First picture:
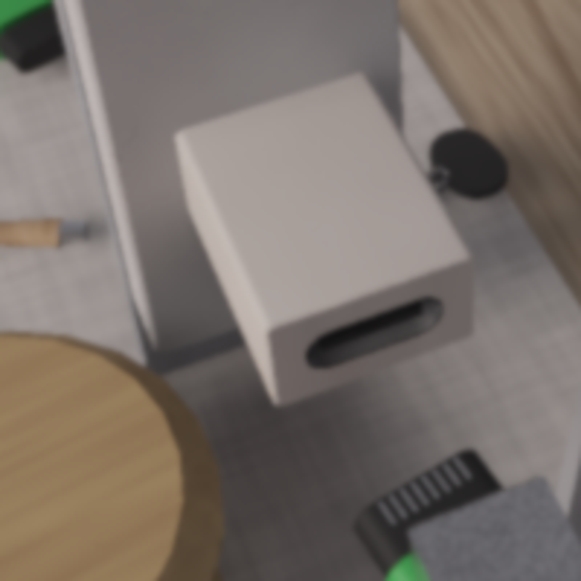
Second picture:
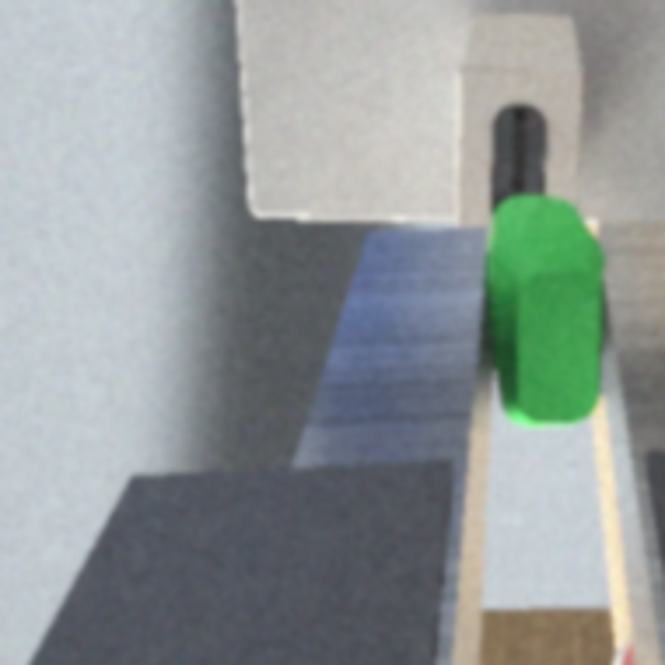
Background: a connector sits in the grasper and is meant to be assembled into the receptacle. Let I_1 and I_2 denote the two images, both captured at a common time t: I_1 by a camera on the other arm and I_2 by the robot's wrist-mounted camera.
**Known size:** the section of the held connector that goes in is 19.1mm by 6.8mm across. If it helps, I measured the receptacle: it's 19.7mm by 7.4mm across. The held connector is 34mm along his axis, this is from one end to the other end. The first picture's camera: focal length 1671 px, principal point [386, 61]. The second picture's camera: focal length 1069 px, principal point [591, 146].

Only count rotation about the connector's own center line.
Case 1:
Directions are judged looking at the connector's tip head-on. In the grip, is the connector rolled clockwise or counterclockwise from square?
counterclockwise
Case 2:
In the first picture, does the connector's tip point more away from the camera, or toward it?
away
